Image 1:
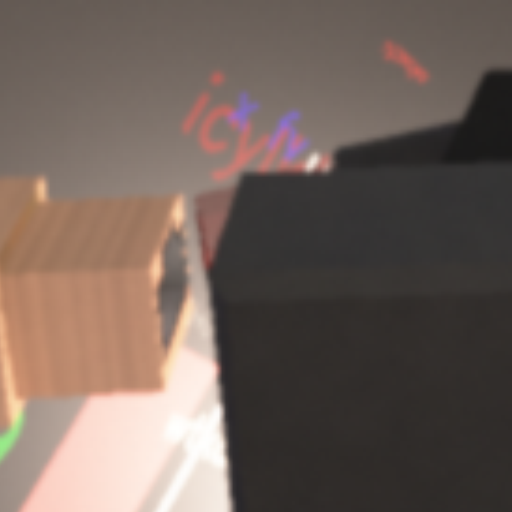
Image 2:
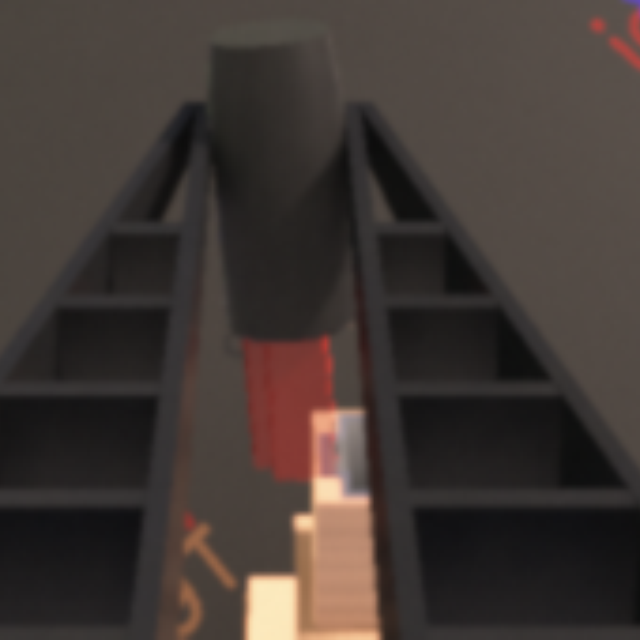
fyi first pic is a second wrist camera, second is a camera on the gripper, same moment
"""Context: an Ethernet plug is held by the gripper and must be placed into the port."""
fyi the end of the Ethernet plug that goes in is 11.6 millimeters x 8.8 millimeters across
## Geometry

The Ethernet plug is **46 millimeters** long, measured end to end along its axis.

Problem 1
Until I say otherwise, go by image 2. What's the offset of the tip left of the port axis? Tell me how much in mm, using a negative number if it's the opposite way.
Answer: 8
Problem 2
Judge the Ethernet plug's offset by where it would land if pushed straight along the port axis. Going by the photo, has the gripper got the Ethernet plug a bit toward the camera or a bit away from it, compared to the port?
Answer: A bit toward the camera, 8 mm.
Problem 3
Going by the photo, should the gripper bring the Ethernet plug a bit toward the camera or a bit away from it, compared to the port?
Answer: A bit away from the camera, 8 mm.
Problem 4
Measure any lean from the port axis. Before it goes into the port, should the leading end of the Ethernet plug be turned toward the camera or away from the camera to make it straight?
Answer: away
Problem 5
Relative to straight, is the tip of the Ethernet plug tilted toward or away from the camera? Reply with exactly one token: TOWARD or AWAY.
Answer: TOWARD
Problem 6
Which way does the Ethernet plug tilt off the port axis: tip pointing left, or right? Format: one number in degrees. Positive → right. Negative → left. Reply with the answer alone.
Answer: 6
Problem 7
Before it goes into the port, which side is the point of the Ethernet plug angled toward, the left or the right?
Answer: It's angled toward the right.
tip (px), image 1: (204, 253)
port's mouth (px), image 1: (173, 290)
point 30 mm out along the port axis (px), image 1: (444, 278)
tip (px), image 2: (305, 454)
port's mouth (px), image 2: (379, 455)
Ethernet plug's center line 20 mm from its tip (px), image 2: (289, 270)
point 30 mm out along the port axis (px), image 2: (383, 215)
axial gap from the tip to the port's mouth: 6 mm
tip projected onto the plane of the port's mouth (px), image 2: (305, 499)
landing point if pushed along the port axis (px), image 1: (151, 255)
